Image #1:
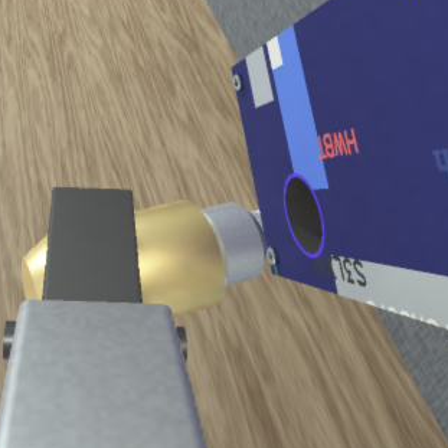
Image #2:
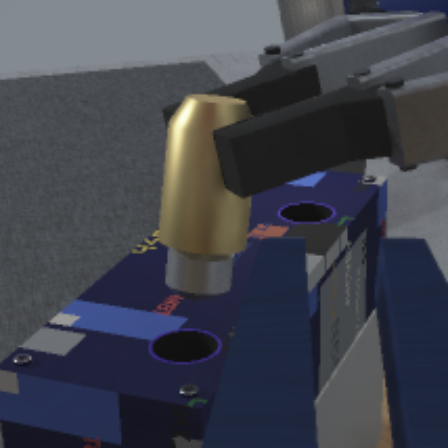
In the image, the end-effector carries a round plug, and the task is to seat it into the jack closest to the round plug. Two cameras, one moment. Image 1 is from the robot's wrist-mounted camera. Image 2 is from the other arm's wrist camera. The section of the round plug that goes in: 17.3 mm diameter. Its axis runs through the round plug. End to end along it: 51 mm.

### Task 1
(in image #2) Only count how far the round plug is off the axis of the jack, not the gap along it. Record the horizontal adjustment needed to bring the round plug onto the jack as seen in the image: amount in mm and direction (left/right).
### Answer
3.8 mm left
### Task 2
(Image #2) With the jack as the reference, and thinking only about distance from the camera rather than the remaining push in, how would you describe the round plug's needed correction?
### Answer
Closer to the camera
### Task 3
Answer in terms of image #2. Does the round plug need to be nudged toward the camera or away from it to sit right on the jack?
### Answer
Toward it
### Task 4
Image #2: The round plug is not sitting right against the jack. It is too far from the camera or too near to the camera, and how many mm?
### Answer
Too far from the camera, by 1.7 mm.
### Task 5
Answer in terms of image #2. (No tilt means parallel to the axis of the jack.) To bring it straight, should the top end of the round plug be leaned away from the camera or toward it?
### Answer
Lean it 9 degrees toward the camera.
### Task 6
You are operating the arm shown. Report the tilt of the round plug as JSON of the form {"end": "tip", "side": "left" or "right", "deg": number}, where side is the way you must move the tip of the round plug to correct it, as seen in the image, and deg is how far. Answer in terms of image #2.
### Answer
{"end": "tip", "side": "right", "deg": 8}
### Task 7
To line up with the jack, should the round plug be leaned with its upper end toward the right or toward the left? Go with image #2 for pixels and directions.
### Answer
Its upper end should be leaned toward the left.
